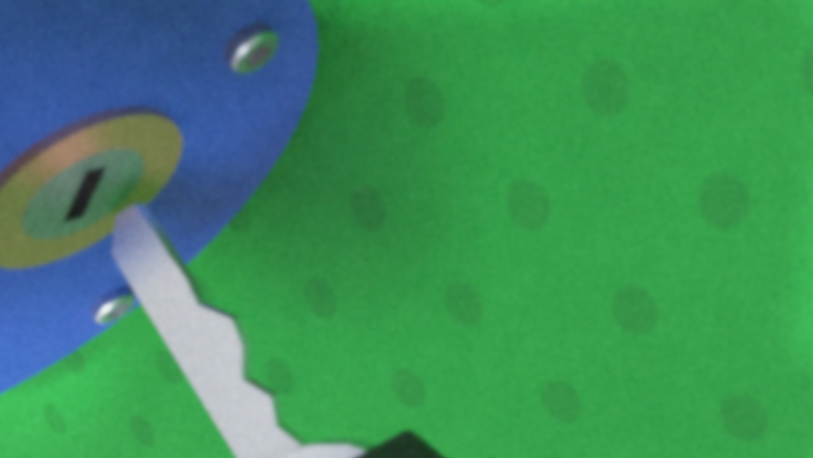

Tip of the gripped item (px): x=130, y=209
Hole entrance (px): x=84, y=194
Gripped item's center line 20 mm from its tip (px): x=231, y=375
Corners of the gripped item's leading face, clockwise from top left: x=116, y=215, x=134, y=204, x=144, y=204, x=126, y=215
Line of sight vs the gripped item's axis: 77.5°
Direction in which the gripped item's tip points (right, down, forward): [-0.48, -0.86, -0.14]
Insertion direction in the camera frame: [-0.64, -0.77, 0.00]
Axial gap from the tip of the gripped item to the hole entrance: 3 mm
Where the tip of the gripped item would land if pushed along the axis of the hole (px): x=111, y=187
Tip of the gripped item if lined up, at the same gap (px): x=103, y=217
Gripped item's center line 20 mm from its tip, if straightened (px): x=251, y=356
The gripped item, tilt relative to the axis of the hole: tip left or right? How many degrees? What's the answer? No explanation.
Right, 8.2°
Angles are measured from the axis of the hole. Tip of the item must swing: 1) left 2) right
1
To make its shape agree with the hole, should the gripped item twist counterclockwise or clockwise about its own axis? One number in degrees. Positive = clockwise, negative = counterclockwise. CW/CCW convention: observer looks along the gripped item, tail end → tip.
-26.7
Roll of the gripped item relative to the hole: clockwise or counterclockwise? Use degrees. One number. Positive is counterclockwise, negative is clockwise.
-26.7
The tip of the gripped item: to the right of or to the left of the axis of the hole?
Right
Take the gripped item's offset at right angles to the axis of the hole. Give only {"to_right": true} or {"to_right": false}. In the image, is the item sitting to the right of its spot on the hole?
{"to_right": true}
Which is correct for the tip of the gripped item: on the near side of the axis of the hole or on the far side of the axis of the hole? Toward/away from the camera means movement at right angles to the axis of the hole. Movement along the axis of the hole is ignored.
Far side
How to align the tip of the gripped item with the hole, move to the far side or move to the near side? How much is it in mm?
Near side, 2 mm
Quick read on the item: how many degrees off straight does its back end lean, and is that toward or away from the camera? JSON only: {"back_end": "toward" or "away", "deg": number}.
{"back_end": "away", "deg": 10.5}
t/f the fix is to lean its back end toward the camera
true
